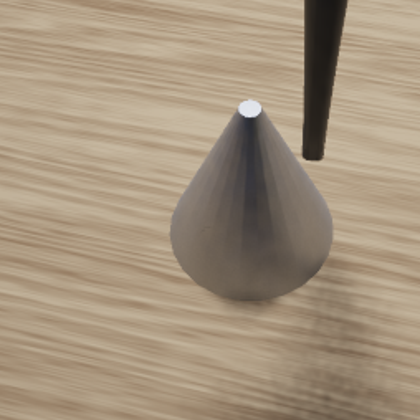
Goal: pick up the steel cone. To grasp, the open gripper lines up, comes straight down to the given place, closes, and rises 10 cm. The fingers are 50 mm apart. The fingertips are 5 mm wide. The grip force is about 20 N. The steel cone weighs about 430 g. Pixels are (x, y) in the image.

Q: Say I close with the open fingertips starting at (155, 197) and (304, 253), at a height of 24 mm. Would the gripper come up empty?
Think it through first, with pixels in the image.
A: Way in: clear.
The fingers overlap it by 10 mm from their tips.
They meet a corner or a slope.
That's too steep for friction to hold.
Answer: Yes.
